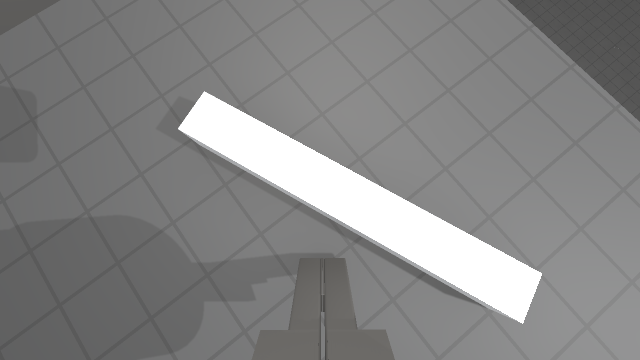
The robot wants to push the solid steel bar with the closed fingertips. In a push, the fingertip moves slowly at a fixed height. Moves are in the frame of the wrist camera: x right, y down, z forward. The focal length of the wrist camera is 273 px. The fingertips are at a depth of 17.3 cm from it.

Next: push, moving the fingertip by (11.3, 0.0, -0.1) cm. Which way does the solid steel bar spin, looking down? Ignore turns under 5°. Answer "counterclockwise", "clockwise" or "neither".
counterclockwise

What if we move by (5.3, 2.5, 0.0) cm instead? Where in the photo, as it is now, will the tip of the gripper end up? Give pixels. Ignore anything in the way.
(405, 304)
